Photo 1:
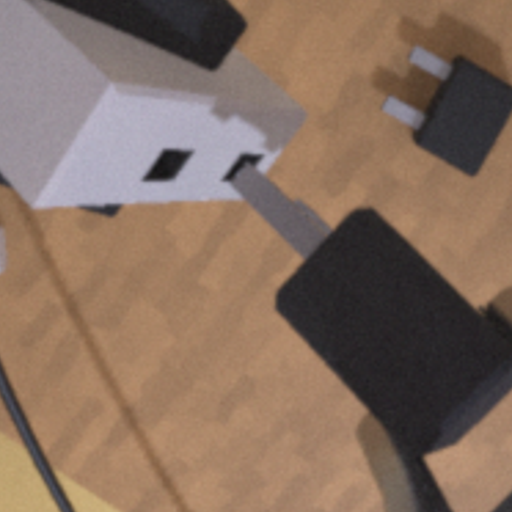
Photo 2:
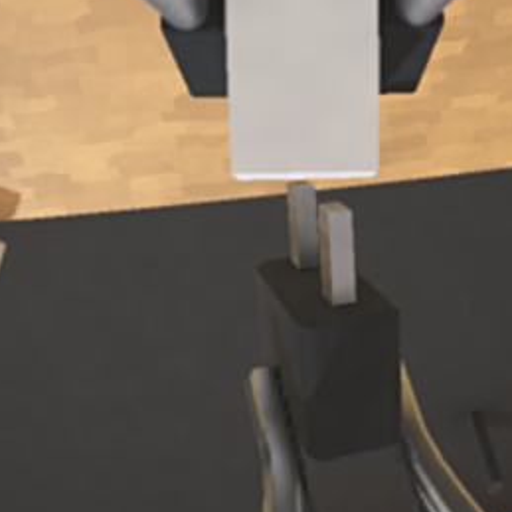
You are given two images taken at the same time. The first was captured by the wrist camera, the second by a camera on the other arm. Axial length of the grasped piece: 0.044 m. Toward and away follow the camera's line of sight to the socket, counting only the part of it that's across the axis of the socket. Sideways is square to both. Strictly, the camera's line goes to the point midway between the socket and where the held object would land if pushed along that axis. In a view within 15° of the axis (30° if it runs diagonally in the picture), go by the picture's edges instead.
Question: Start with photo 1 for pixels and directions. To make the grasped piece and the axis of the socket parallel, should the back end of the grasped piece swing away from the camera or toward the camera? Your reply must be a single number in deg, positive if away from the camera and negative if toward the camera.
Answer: +3
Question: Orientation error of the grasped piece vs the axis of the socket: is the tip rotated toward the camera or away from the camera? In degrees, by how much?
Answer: away, 3°
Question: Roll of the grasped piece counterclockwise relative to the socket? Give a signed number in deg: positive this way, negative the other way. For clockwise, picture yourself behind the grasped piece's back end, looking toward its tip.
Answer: -15
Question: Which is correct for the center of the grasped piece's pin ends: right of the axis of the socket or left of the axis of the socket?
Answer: right
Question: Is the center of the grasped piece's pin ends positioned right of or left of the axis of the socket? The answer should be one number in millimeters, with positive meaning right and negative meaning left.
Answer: +3.7
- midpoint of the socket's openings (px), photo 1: (208, 166)
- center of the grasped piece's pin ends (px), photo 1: (271, 194)
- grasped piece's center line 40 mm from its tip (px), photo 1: (462, 389)
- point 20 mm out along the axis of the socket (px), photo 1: (296, 255)
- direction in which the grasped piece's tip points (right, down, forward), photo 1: [-0.59, -0.72, 0.37]
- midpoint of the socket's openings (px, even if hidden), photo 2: (293, 134)
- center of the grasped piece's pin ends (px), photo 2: (316, 193)
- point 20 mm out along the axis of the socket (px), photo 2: (296, 242)
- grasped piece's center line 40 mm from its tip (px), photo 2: (327, 393)
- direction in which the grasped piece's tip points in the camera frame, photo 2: [-0.05, -0.99, -0.12]
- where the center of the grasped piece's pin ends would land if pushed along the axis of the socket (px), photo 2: (315, 134)
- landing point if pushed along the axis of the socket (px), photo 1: (223, 147)
